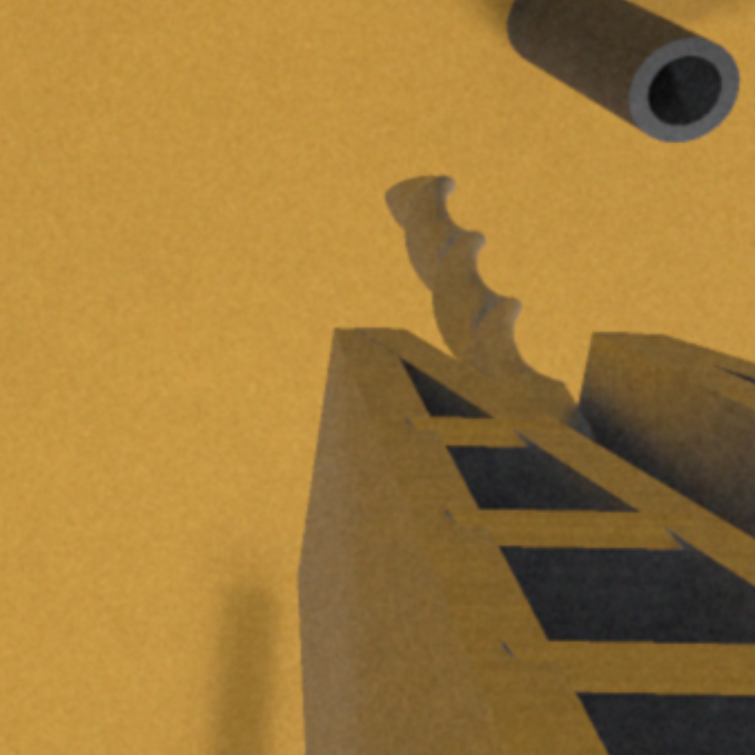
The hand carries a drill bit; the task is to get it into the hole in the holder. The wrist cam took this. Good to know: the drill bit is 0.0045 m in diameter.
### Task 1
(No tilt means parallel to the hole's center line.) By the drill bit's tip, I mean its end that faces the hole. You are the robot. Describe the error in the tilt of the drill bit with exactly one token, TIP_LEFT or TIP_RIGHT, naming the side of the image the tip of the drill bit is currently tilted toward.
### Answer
TIP_RIGHT

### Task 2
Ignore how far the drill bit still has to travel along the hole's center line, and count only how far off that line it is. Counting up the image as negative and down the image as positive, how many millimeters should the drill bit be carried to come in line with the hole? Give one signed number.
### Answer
-4 mm

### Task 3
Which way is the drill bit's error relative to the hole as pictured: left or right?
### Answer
Left

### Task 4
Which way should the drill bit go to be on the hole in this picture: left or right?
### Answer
right
